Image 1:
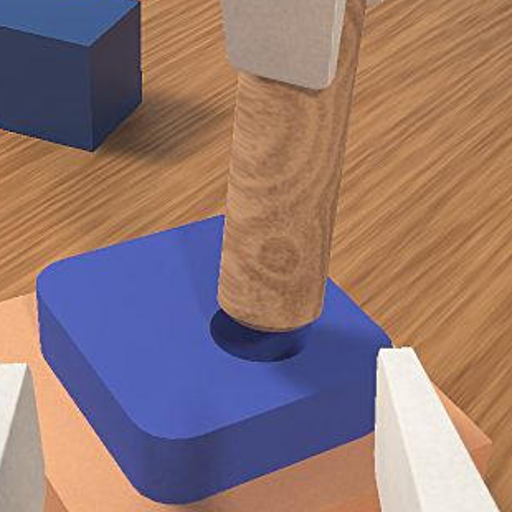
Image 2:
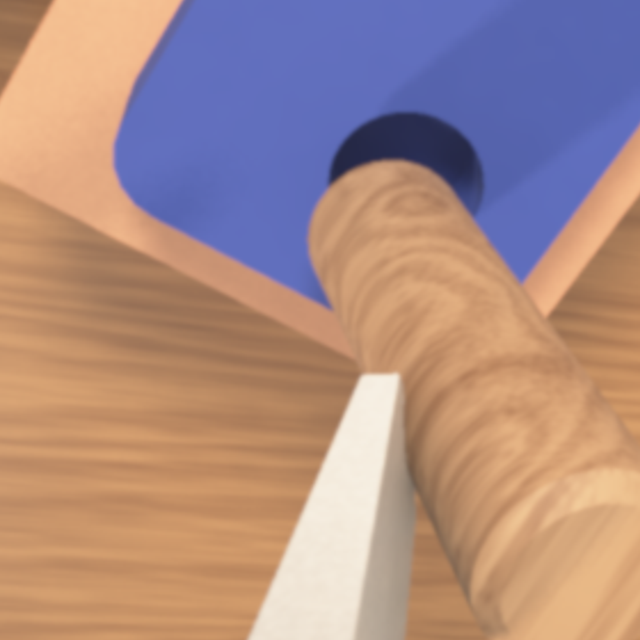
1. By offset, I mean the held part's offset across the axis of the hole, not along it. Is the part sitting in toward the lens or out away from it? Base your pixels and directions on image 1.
in

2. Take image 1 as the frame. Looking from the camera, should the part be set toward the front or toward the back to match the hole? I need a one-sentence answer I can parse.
It should be set toward the back.

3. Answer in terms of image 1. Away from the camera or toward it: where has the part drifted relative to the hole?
Toward it

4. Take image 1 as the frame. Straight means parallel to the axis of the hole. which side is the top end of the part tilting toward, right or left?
right

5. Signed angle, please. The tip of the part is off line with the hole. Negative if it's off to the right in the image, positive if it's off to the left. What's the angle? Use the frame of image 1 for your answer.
2°

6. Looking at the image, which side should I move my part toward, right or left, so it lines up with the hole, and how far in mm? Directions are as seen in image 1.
Left, 1.2 mm

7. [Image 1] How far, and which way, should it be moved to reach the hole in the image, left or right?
1.2 mm left

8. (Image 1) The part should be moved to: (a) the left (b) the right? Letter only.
a

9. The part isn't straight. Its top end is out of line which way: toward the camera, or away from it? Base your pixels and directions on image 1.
away

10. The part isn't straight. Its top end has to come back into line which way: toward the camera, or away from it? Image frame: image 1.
toward
